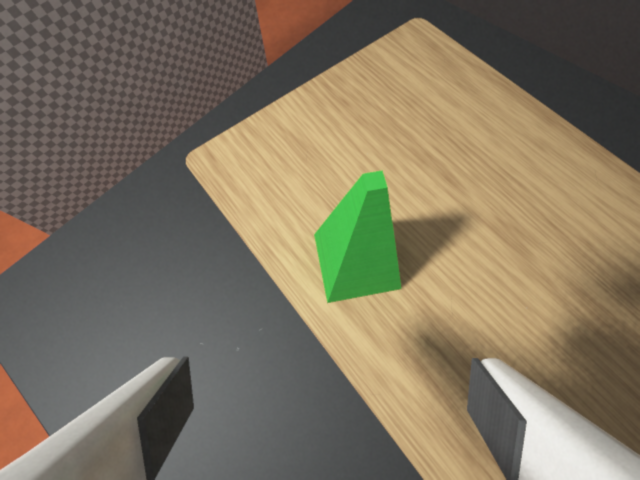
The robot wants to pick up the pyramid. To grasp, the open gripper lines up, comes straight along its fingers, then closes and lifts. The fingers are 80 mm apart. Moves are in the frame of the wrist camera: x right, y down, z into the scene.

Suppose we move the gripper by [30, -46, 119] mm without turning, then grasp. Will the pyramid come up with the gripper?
Yes

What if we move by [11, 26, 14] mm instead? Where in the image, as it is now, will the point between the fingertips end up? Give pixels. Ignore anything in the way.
[362, 443]

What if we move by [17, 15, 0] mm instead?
[387, 433]

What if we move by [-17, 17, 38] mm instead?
[283, 384]

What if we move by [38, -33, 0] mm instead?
[461, 267]

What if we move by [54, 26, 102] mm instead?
[414, 352]

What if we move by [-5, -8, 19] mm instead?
[312, 336]
